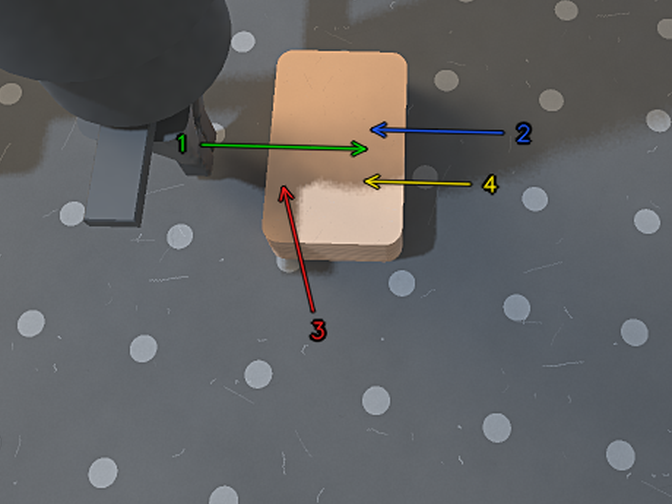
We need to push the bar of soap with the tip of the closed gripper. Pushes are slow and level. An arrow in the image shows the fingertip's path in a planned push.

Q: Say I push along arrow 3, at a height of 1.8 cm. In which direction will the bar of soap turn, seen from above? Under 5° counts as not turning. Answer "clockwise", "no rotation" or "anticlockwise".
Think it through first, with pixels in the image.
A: The push goes from [313, 311] to [283, 187].
In the image, it goes mostly up.
The center of mass is at [339, 154]. Projected to the push's height, it's at [338, 148].
The push's line passes left of the center of mass.
Pushing up, left of the center of mass, turns it clockwise.
Answer: clockwise
